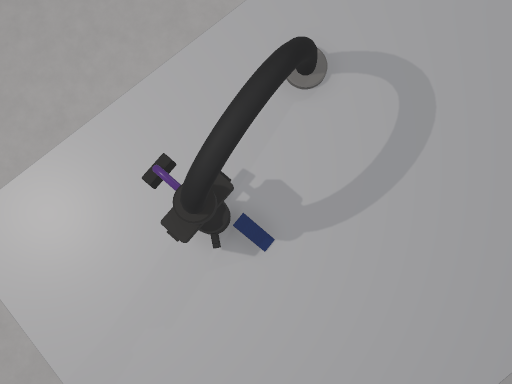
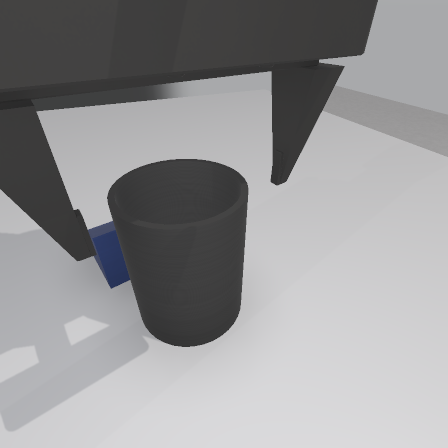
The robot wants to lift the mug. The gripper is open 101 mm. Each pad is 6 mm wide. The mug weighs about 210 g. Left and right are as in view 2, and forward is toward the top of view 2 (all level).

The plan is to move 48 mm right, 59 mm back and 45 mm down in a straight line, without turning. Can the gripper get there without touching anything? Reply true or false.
true
